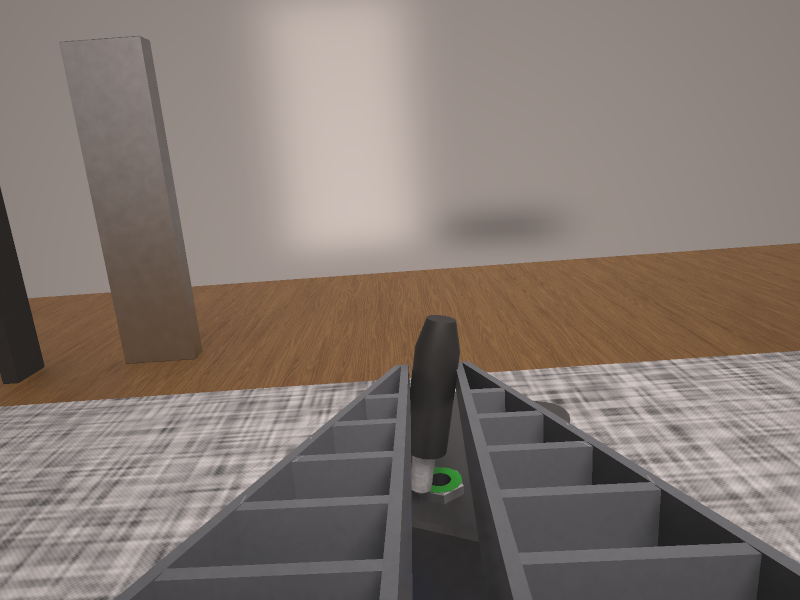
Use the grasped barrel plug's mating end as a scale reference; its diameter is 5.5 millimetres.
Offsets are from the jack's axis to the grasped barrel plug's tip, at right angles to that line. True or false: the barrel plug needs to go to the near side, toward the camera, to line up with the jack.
False

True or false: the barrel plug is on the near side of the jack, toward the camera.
True

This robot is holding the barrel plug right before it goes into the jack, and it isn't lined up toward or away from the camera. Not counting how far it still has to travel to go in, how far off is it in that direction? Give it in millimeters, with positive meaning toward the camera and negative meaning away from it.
+5 mm

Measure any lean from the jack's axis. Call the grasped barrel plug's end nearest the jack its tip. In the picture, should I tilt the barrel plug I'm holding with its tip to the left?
No

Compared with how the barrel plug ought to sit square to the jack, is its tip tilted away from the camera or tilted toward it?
Toward it

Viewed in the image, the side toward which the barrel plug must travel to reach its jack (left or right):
Right

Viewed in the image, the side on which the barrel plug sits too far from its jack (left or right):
Left

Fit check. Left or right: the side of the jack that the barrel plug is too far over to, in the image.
Left
